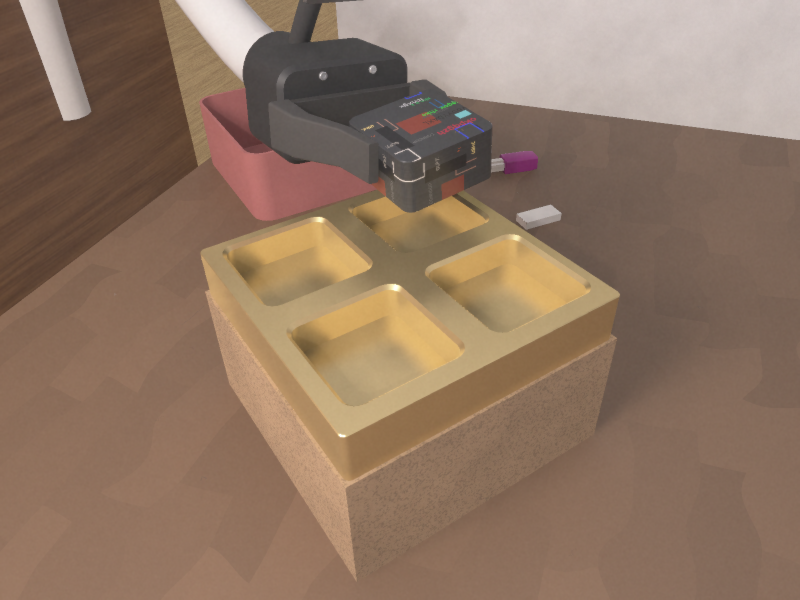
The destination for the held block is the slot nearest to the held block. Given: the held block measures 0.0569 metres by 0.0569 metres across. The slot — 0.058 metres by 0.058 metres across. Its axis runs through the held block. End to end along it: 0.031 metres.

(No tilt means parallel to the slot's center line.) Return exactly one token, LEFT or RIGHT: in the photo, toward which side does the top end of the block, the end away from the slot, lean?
LEFT
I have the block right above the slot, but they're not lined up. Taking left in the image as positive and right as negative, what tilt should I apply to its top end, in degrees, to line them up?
-2°
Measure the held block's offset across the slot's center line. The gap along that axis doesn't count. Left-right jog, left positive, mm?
2.6 mm
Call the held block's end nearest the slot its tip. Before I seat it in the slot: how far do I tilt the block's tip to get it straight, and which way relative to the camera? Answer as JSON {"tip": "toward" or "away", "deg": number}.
{"tip": "toward", "deg": 5}
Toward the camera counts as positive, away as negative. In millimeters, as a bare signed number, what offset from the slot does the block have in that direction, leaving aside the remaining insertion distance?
-5.5
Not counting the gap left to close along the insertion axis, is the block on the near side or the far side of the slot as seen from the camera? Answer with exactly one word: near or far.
far
